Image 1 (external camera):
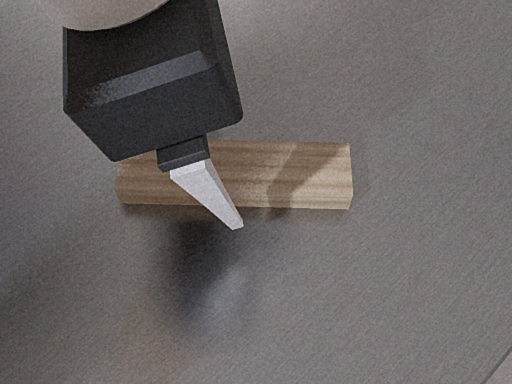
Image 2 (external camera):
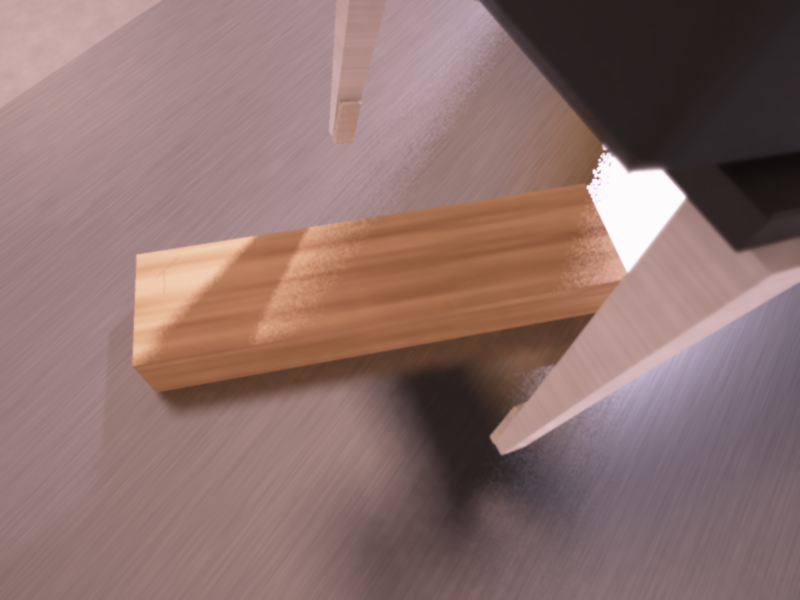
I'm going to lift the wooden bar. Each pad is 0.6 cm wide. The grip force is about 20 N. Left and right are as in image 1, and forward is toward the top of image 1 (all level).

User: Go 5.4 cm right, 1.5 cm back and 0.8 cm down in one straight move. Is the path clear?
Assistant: Yes
